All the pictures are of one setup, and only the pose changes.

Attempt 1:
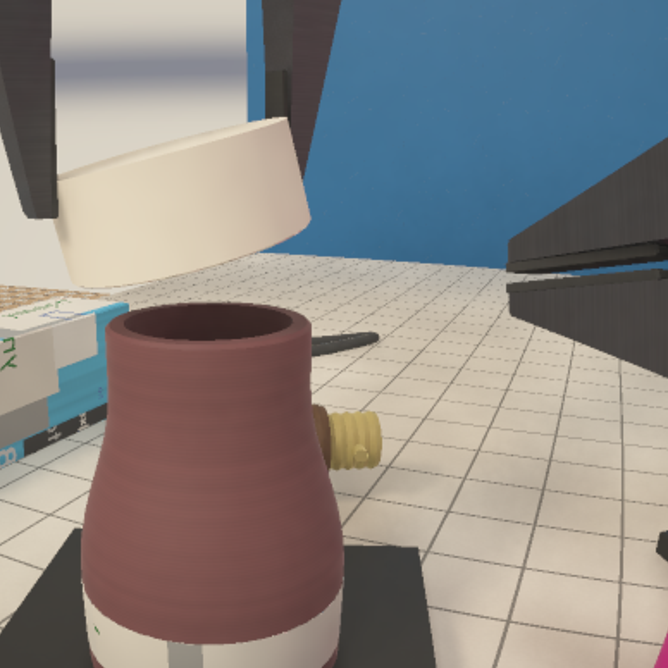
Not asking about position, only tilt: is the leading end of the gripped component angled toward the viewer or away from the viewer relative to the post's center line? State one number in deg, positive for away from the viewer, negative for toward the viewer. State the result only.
3.7
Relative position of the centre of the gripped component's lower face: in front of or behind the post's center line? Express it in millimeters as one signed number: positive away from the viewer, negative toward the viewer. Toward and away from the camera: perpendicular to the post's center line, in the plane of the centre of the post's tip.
-0.8
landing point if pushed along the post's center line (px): (191,321)

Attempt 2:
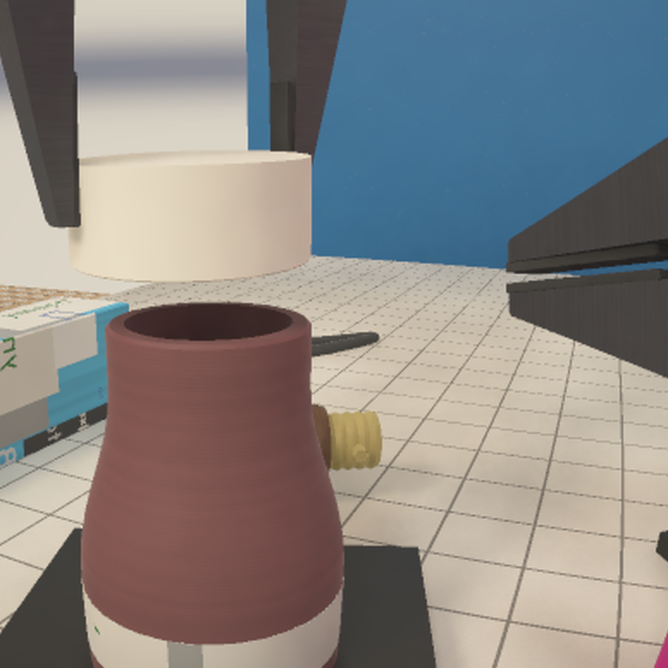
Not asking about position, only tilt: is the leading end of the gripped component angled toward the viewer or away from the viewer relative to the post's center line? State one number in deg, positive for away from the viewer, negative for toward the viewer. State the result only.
3.1
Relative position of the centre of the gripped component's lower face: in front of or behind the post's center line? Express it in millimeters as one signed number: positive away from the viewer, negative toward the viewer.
2.4
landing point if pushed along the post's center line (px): (191,317)

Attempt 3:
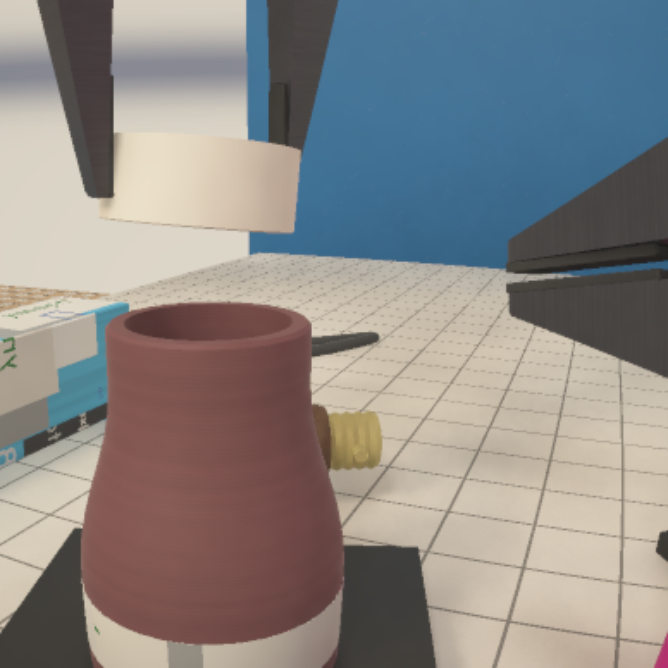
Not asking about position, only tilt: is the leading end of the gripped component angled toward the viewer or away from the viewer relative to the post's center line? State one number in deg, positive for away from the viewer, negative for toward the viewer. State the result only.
-3.5
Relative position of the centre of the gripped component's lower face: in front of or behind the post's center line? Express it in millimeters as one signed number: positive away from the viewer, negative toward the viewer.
31.7
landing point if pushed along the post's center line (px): (197,287)

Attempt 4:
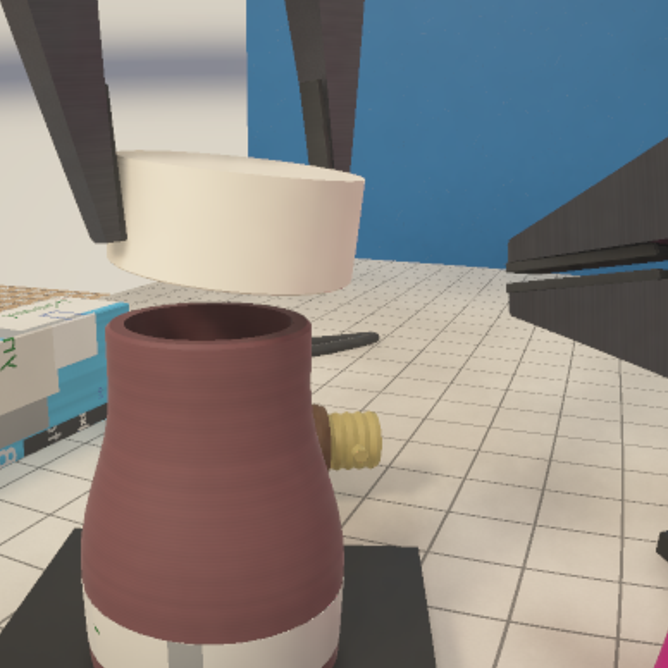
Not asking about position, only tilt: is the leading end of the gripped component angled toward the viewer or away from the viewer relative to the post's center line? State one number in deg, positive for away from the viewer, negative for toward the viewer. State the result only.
3.1
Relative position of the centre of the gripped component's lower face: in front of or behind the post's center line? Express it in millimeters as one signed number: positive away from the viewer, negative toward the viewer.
-0.5
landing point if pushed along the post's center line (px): (229,320)

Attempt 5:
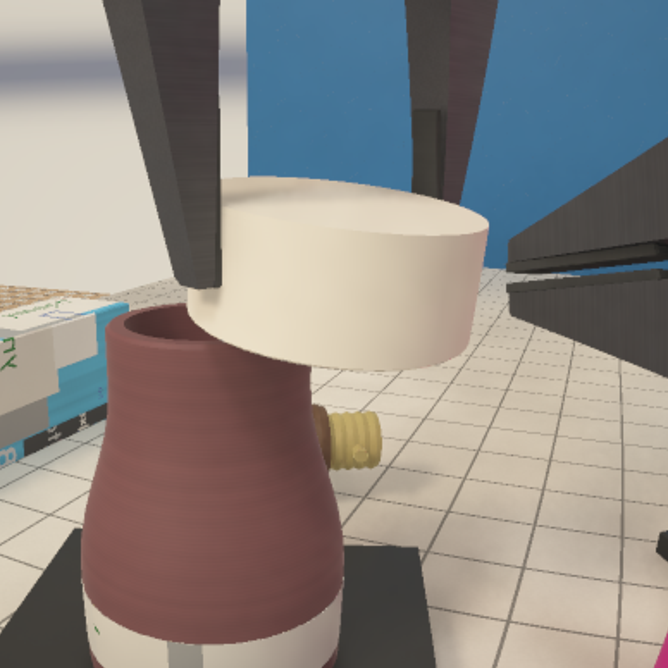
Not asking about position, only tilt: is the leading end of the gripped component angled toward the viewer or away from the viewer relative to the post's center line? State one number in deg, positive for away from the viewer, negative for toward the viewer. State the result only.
6.0
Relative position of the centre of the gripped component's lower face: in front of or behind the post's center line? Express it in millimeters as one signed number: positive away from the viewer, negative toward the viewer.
-18.1
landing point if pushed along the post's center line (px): (328,348)

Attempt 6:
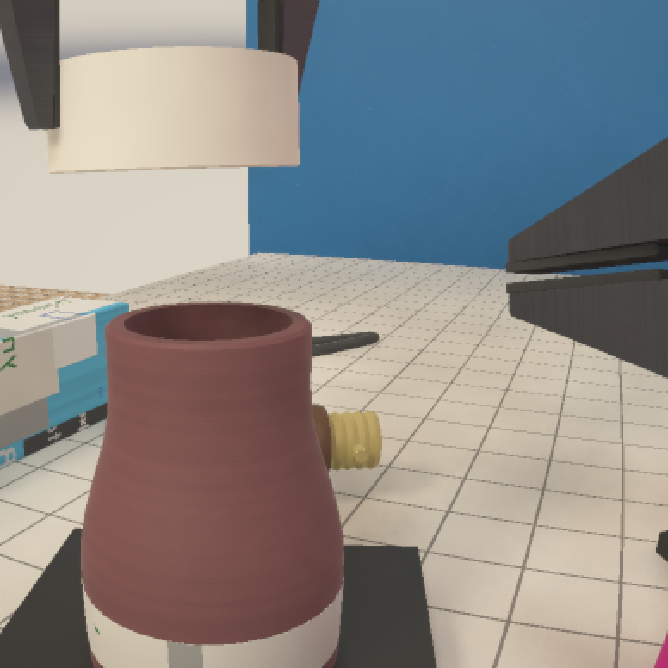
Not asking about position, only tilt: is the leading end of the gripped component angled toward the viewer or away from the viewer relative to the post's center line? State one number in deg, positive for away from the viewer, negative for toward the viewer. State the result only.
-0.7
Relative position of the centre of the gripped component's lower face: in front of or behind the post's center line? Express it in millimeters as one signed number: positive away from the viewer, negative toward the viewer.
-0.7
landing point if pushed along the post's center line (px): (177,322)

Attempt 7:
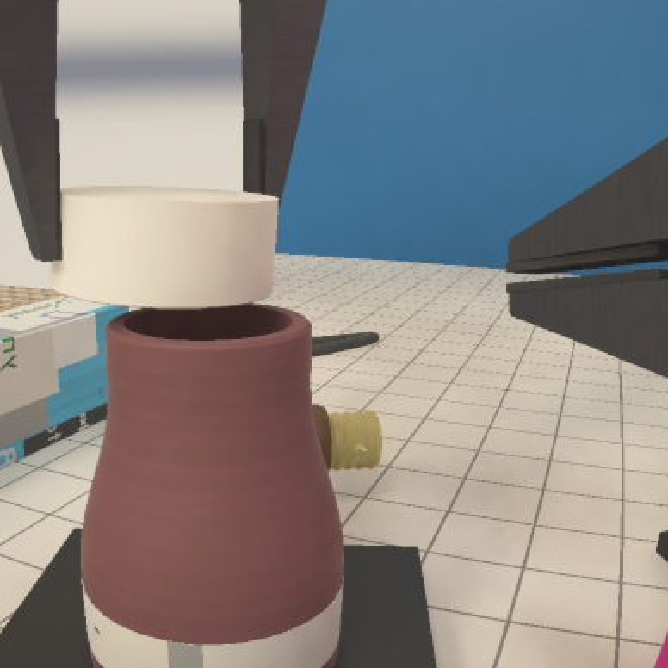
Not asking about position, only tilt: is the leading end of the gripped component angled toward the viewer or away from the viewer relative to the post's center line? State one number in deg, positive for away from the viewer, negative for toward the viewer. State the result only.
0.6
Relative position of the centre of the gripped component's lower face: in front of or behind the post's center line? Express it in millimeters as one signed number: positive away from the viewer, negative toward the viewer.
11.3
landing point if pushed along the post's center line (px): (162,307)

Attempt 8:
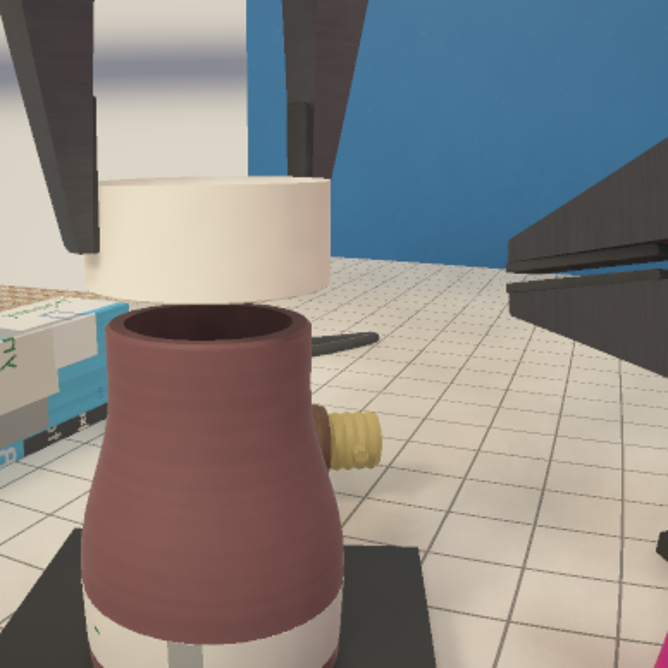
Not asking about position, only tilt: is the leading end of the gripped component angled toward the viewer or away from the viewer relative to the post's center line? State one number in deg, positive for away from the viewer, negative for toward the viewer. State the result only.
0.0
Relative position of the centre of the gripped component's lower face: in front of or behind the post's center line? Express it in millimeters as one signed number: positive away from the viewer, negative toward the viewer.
0.0
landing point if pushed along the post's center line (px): (208,320)
